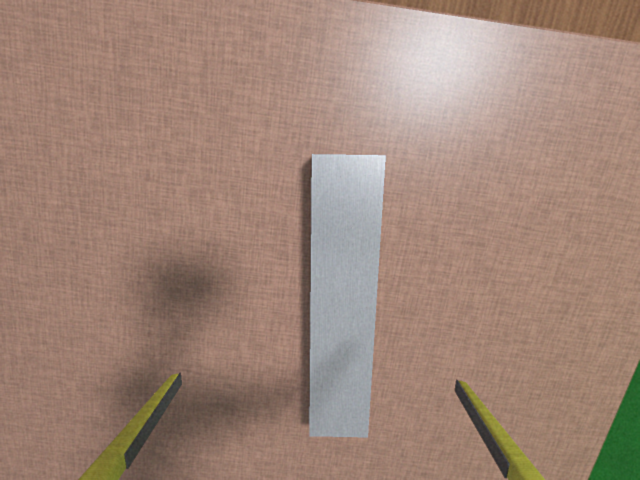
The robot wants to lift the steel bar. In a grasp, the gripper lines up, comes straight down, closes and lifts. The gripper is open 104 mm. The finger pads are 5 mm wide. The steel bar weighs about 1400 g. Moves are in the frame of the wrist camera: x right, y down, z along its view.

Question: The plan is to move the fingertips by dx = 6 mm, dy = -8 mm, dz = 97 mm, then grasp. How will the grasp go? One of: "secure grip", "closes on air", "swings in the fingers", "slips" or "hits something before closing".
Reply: secure grip
